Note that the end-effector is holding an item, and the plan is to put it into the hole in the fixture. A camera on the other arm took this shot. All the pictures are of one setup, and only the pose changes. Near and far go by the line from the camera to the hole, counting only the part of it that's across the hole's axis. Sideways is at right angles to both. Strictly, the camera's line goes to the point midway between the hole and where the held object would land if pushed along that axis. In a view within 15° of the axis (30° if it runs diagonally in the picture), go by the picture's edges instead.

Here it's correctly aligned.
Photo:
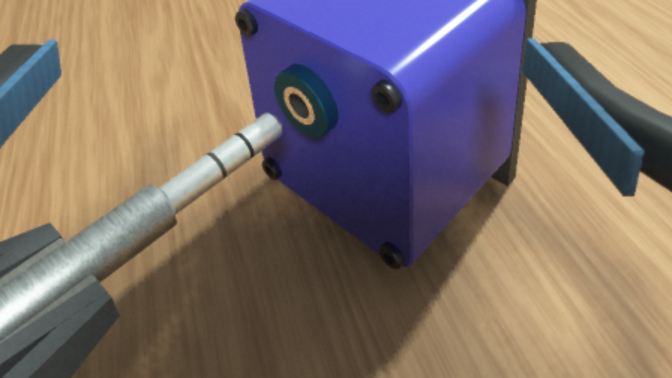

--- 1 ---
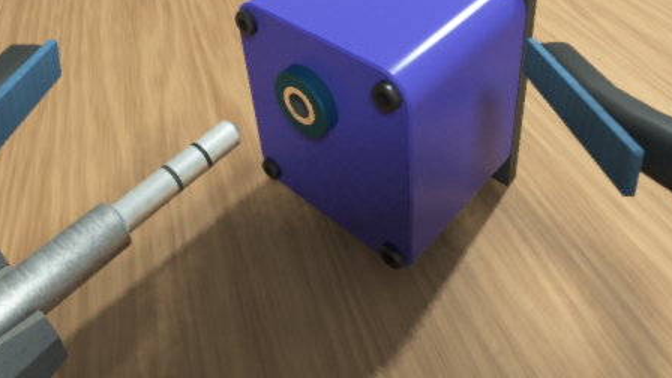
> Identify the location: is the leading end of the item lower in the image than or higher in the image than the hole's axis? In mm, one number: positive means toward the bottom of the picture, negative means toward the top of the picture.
-4
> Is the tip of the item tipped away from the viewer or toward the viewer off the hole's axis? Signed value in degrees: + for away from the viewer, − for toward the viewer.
3.5
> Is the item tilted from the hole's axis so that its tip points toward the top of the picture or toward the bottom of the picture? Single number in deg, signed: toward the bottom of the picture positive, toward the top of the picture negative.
-3.4

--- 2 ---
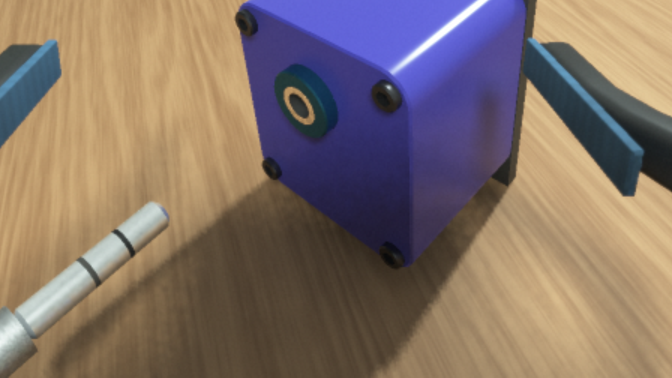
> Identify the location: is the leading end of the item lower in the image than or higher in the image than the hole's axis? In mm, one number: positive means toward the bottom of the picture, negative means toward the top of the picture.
1
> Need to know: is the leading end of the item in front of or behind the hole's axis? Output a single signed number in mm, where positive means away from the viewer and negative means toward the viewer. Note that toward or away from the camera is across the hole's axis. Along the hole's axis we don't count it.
4
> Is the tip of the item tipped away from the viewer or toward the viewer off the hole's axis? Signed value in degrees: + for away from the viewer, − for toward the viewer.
3.4
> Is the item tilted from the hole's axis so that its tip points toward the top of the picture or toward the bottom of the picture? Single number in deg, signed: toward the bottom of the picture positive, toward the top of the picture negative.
-3.7

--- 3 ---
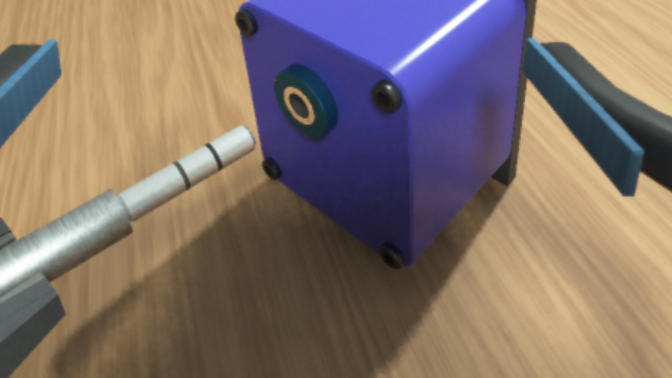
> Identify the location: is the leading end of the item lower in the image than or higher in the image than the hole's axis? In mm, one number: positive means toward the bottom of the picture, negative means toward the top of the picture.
-1
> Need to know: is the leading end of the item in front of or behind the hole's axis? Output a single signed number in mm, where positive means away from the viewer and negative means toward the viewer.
1
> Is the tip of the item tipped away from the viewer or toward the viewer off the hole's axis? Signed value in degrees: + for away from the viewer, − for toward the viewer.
-5.0
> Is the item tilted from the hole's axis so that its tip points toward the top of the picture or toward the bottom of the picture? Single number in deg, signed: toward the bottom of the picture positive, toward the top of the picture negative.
5.3

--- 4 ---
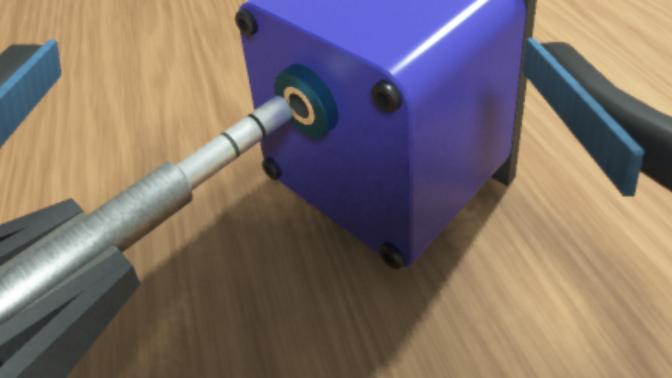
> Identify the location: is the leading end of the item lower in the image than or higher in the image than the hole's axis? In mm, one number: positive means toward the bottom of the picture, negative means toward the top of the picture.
-2
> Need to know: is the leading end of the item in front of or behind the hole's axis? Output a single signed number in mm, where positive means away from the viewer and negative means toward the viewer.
2
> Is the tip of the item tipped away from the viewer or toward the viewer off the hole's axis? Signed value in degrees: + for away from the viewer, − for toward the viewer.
0.0
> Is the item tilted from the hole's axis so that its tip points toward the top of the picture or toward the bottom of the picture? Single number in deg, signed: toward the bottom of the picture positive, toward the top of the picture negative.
0.0
